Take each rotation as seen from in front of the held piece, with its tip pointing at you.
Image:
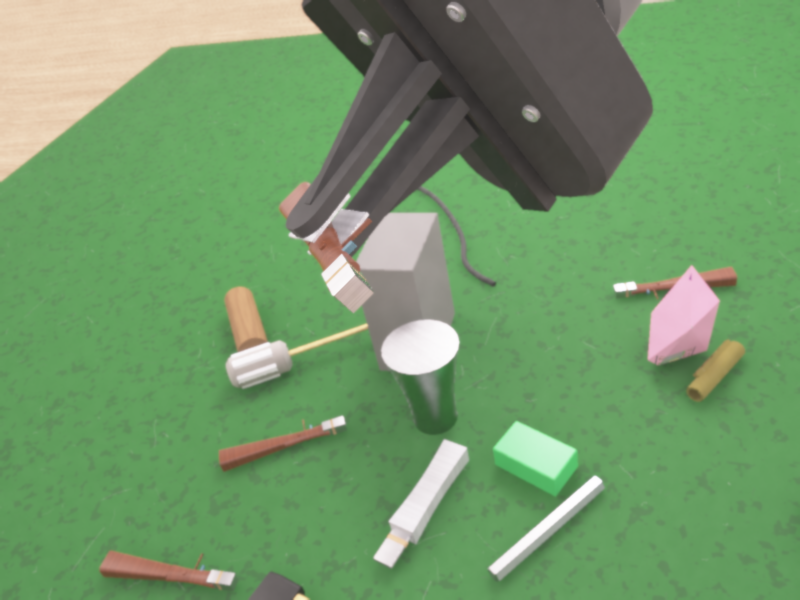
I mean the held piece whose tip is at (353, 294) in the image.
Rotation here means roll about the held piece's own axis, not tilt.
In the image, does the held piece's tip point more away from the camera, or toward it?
Toward
